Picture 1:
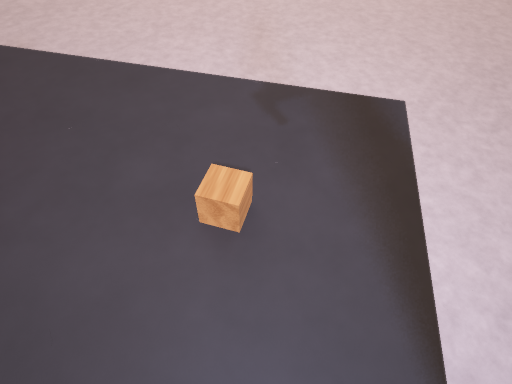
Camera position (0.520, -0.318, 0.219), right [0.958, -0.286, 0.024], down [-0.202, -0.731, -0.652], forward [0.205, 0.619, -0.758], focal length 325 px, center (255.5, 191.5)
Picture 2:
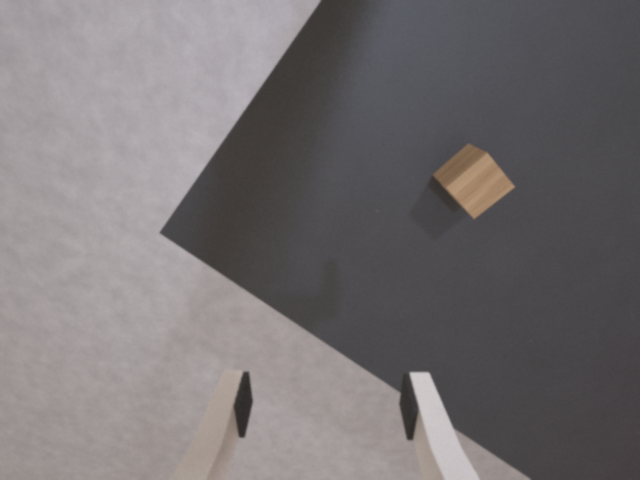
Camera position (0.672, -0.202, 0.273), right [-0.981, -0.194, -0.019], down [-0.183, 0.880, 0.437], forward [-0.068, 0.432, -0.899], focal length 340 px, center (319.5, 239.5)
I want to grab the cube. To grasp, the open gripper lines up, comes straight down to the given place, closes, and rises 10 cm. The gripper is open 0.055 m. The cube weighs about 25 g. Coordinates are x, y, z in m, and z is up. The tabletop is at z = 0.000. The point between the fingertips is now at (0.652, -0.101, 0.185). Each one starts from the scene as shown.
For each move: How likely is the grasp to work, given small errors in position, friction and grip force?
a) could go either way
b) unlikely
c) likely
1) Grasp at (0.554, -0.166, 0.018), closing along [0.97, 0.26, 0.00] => b
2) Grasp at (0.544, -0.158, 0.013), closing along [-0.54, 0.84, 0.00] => c
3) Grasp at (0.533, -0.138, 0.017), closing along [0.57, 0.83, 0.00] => a
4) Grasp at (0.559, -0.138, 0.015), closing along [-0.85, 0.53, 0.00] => c
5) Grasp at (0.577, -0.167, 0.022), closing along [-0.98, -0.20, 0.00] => b
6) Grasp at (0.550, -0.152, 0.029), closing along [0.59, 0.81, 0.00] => c
